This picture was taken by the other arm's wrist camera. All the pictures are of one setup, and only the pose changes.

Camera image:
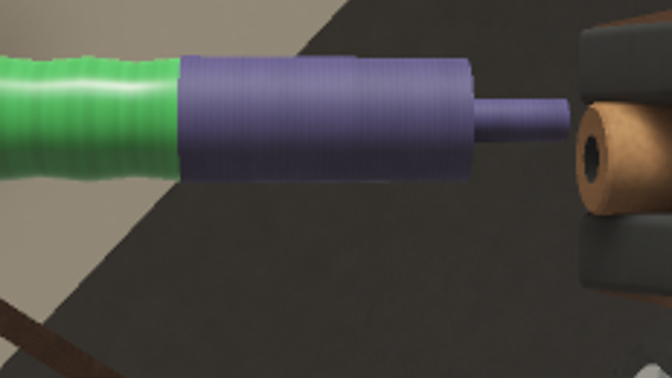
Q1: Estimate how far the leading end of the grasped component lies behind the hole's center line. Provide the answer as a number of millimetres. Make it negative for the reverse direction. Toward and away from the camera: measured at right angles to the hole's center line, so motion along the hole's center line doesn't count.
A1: +0.2

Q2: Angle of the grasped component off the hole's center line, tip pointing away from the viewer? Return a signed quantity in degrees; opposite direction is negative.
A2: -6

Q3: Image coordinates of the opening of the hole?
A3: (591, 158)

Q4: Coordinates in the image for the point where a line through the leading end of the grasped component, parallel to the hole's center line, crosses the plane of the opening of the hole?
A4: (590, 120)

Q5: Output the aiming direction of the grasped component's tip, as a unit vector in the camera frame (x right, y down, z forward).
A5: [0.99, 0.00, 0.16]

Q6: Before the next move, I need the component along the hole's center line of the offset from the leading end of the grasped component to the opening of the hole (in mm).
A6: 2.6

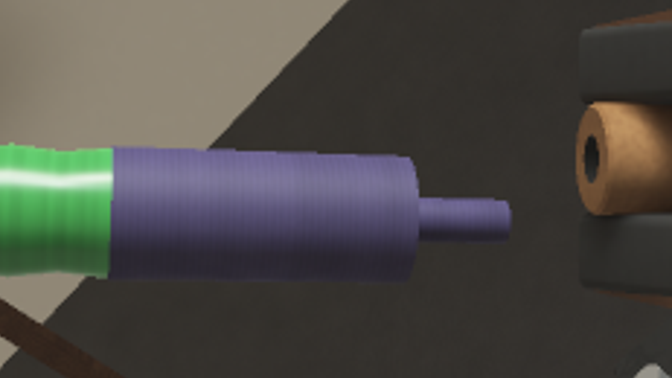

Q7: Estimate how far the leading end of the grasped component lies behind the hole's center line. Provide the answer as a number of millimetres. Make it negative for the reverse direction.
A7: -0.1

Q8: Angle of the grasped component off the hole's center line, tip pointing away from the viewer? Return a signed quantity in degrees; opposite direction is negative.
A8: +2

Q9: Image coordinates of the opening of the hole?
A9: (591, 158)

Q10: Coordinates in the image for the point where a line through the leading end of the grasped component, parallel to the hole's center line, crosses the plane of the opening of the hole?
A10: (592, 221)

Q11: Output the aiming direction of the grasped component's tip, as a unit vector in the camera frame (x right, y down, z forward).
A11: [0.96, 0.04, 0.28]

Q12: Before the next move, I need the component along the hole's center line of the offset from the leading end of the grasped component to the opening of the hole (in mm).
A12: 8.8

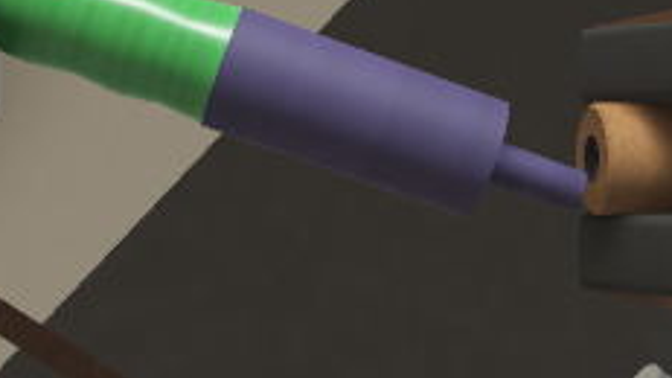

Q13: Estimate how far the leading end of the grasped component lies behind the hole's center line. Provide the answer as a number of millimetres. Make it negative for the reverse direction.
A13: +1.4

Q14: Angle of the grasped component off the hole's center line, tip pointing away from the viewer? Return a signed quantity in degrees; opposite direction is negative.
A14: -4

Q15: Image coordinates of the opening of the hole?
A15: (591, 158)

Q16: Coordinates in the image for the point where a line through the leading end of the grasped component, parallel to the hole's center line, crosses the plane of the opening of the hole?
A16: (587, 192)

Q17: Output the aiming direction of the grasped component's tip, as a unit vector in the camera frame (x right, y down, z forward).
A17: [0.93, 0.33, 0.17]

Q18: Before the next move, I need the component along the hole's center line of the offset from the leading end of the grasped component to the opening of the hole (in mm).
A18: 0.8

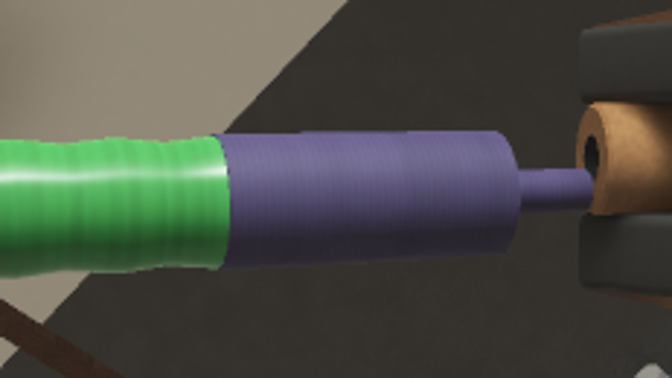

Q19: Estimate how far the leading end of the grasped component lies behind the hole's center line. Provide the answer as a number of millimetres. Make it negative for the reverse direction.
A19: +0.7

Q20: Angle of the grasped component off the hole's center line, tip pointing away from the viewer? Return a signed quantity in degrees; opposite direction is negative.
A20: +10

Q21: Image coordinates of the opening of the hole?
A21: (591, 158)

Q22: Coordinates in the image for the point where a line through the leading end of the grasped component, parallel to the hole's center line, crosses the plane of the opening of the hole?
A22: (589, 189)

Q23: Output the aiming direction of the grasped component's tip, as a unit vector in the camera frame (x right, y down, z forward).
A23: [0.91, -0.02, 0.42]

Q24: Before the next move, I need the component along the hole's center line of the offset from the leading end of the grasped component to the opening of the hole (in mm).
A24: 0.5

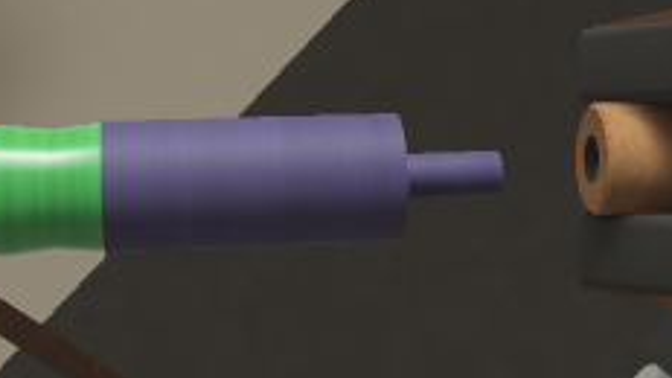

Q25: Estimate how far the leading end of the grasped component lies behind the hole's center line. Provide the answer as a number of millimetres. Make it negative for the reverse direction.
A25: 0.0

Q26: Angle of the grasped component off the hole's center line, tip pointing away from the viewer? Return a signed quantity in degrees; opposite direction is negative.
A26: -1

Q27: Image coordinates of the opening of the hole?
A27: (591, 158)

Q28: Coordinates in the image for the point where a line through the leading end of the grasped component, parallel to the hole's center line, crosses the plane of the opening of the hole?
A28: (591, 172)

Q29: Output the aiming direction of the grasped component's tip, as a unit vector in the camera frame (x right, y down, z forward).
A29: [0.97, -0.03, 0.25]

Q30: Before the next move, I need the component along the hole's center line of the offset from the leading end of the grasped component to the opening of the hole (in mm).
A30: 9.4

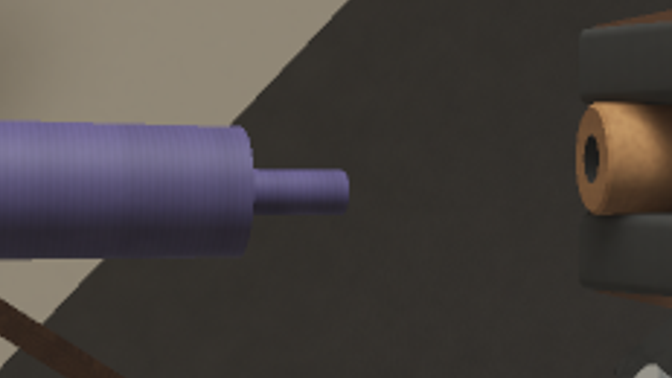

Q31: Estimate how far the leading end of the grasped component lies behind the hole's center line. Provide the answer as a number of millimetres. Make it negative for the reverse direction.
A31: +0.7

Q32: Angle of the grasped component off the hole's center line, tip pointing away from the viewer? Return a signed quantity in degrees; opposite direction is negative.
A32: +8

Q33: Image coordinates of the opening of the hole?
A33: (591, 158)

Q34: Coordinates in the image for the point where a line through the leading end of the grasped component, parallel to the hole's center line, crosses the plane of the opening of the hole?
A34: (589, 191)

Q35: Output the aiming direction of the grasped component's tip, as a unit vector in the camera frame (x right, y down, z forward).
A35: [0.92, 0.02, 0.40]

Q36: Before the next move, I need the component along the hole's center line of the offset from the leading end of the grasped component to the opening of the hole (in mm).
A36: 24.3

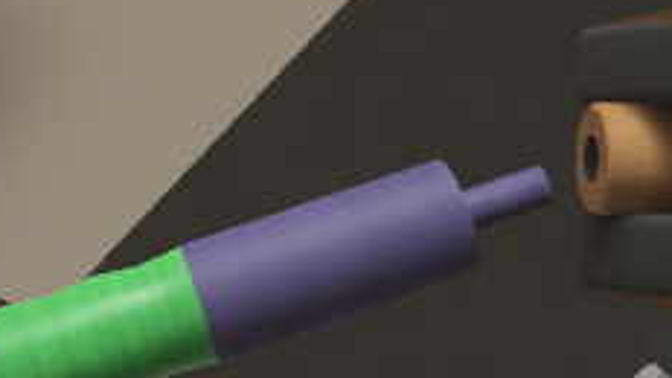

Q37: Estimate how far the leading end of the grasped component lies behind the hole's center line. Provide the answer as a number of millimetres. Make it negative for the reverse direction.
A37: +7.6

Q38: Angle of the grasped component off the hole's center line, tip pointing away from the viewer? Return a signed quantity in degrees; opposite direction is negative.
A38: +2

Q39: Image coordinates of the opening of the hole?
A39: (591, 158)

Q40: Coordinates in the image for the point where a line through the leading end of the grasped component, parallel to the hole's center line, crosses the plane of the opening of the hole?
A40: (568, 184)

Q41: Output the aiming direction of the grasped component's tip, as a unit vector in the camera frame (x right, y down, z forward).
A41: [0.91, -0.31, 0.28]

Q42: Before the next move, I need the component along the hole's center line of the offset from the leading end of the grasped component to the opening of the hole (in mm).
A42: 2.7

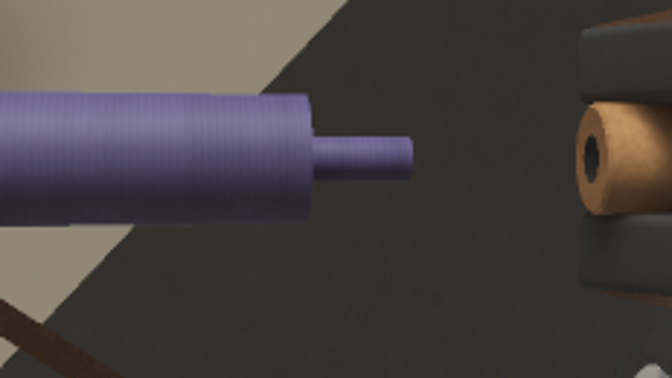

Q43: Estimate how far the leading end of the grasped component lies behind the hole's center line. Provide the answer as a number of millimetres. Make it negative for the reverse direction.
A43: 0.0

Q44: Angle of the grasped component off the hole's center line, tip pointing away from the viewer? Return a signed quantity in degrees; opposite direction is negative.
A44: 0

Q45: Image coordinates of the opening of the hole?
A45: (591, 158)

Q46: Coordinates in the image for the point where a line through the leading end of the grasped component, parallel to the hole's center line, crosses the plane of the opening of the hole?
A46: (591, 158)

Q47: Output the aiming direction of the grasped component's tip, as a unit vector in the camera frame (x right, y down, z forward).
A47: [0.97, 0.00, 0.26]

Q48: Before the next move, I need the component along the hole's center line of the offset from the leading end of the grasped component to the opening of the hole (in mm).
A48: 18.1
